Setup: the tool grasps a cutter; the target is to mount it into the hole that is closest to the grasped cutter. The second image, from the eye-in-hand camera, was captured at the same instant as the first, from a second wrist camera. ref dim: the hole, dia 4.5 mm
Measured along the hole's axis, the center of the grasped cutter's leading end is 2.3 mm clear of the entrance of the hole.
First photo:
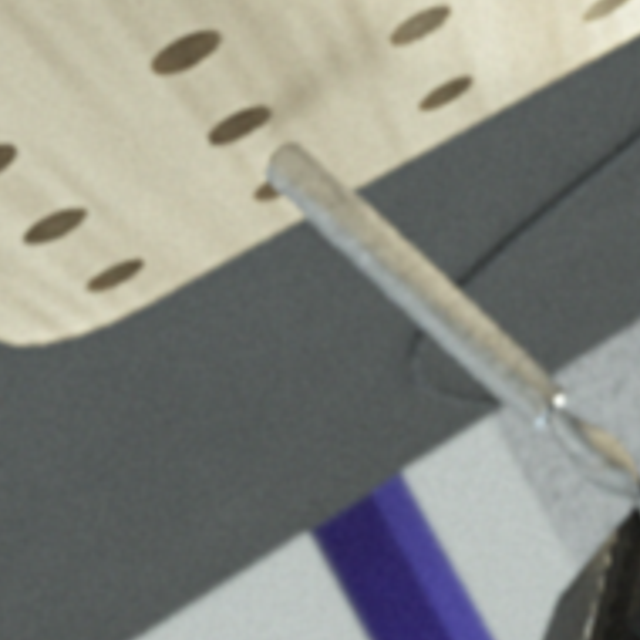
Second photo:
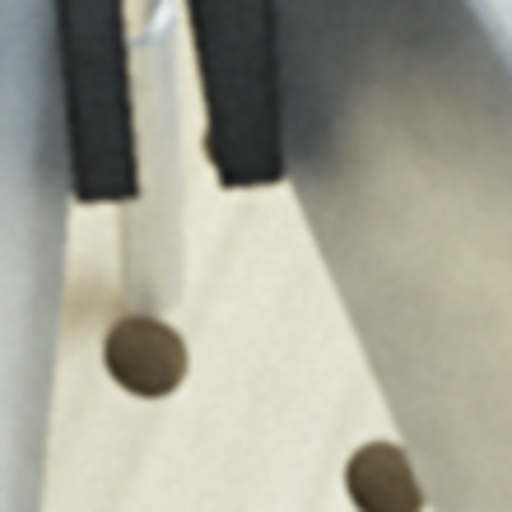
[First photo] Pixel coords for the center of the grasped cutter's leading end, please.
(279, 157)

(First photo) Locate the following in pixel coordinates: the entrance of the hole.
(239, 126)

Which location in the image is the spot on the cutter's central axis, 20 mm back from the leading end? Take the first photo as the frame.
(495, 360)

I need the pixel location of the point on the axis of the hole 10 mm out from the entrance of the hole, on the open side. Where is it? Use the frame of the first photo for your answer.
(312, 257)

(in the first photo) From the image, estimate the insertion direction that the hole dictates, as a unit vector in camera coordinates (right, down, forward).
[-0.49, -0.87, 0.08]

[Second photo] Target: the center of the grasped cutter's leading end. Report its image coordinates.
(153, 290)

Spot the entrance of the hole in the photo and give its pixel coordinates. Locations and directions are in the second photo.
(146, 356)

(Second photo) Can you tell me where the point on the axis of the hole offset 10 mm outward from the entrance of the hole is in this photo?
(201, 278)

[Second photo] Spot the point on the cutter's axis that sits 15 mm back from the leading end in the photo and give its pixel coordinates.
(145, 135)

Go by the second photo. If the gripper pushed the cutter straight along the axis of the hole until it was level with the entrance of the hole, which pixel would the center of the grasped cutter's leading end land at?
(141, 308)

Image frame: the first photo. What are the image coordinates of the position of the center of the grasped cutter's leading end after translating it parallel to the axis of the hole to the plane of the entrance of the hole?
(263, 128)

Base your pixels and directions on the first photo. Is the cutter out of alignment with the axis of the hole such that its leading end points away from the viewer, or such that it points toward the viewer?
away

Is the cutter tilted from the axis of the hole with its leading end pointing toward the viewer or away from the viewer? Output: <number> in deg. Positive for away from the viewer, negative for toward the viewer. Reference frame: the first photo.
3

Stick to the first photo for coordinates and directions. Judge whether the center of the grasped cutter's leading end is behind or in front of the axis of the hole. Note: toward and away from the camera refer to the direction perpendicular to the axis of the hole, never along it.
behind

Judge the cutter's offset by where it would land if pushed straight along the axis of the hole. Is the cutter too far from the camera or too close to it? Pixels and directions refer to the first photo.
Too far from the camera, by 2 mm.

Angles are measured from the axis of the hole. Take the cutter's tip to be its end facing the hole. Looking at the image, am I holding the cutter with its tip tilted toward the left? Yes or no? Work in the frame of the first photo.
Yes

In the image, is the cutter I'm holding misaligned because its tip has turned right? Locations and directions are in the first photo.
No

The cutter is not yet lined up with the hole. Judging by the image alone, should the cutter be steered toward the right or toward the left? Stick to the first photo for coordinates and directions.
Toward the left

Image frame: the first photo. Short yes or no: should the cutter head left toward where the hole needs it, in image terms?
Yes

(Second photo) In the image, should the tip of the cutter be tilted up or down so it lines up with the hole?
up
